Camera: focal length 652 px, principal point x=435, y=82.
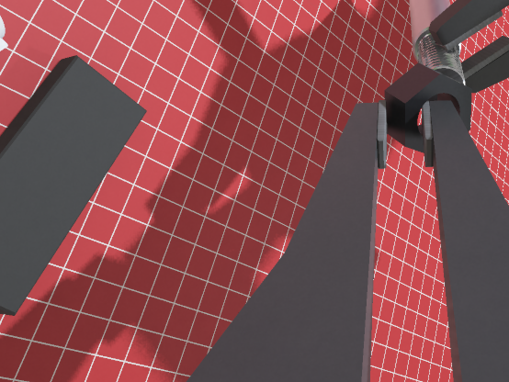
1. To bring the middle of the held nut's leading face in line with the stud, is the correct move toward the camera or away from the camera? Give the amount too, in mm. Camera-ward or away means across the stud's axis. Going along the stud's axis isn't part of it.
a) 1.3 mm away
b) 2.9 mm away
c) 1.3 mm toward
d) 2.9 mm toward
c
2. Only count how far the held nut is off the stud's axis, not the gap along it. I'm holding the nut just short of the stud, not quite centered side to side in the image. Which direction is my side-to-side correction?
Rightward.
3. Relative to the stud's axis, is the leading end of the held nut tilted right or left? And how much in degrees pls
left, 30°
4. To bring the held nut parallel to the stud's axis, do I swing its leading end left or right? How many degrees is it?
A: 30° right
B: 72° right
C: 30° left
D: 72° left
A
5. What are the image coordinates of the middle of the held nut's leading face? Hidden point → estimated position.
x=417, y=103
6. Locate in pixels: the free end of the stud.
x=443, y=87
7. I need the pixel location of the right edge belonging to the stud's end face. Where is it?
x=465, y=84
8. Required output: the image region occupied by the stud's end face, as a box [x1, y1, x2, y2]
[421, 67, 465, 106]
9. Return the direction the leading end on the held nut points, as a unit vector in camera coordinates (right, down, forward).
[-0.55, -0.30, 0.78]
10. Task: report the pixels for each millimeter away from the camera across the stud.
3.5
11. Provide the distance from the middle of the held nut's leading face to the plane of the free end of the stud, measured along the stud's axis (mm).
5.1 mm
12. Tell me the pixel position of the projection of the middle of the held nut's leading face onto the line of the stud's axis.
x=444, y=95
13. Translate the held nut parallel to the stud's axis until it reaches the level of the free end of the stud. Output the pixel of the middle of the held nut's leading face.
x=416, y=95
